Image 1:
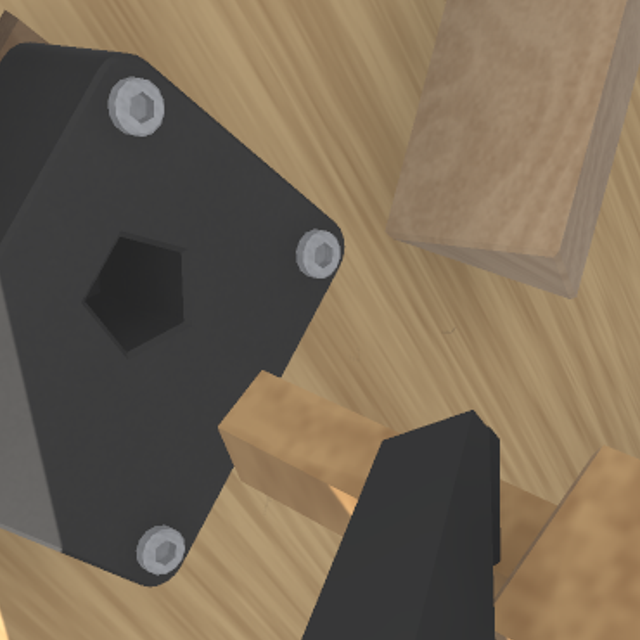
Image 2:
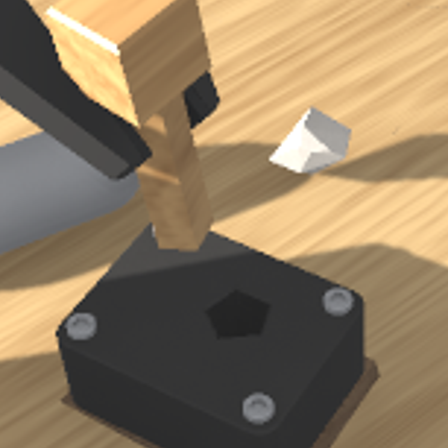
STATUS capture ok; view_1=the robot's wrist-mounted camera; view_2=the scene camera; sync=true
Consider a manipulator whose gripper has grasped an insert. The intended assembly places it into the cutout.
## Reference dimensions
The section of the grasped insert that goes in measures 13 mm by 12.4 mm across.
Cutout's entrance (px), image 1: (143, 294)
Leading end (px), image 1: (264, 424)
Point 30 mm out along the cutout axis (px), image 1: (293, 345)
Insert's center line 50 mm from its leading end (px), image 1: (622, 603)
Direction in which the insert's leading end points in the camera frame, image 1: [-0.74, -0.36, 0.56]
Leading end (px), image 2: (182, 229)
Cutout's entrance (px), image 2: (238, 313)
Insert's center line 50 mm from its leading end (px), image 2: (134, 55)
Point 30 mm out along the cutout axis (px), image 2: (228, 220)
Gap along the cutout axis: 27 mm
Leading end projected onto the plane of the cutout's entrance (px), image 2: (194, 311)
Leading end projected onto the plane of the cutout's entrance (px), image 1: (135, 371)
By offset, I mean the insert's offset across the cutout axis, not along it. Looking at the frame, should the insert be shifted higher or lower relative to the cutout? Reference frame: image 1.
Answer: Higher
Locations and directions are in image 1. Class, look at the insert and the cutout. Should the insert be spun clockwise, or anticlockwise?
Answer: anticlockwise
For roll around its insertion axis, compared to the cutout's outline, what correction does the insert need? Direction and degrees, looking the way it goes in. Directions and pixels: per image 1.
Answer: Counterclockwise 11°
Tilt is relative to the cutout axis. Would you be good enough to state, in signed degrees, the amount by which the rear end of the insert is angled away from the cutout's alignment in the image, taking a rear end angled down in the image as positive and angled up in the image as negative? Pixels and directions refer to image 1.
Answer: +3°
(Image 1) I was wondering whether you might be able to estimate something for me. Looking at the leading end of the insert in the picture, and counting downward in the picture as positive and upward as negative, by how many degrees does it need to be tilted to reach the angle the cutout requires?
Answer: +3°
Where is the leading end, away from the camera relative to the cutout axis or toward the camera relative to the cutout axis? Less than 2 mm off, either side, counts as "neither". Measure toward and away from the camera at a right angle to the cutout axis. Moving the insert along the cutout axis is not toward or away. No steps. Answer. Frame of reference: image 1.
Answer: Away
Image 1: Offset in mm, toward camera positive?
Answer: -3 mm
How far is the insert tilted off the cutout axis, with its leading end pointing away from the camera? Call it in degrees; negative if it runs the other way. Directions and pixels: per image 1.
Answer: -4
